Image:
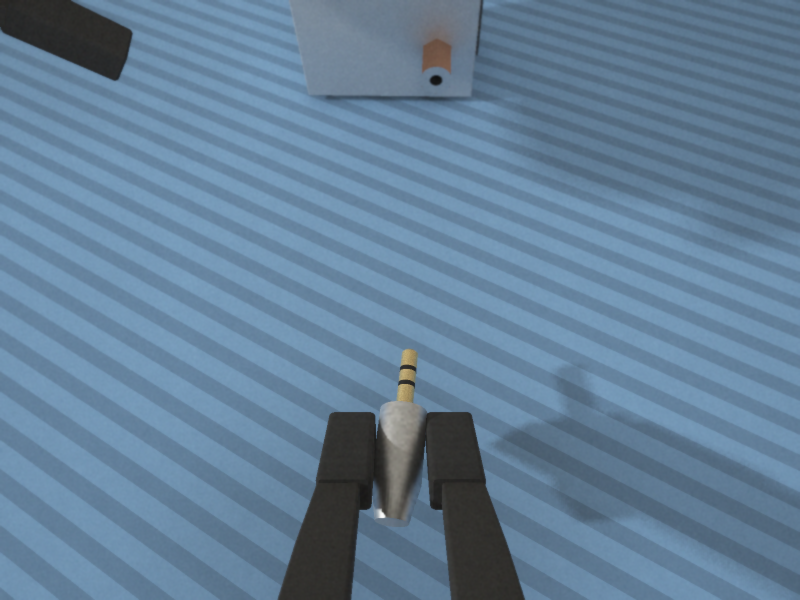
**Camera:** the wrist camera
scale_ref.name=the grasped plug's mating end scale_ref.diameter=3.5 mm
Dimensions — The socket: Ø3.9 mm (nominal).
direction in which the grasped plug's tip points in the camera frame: [0.11, -0.80, 0.58]
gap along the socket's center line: 88.9 mm
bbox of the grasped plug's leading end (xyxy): [404, 348, 415, 354]
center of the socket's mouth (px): [436, 80]
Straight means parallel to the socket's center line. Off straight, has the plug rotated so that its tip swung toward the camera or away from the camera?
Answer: Away from the camera
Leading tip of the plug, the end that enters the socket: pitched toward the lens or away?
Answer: Away
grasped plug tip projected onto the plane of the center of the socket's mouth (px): [423, 77]
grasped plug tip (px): [410, 351]
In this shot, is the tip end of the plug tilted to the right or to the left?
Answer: It's tilted to the right.
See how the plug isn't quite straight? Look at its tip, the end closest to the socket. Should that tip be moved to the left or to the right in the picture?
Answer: Left
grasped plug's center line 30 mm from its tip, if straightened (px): [402, 496]
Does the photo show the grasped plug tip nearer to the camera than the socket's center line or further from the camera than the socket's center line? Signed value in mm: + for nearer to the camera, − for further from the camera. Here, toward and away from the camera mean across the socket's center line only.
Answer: 0.9
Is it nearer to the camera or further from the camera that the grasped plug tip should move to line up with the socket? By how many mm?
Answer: further, 0.9 mm
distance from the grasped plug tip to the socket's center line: 3.7 mm
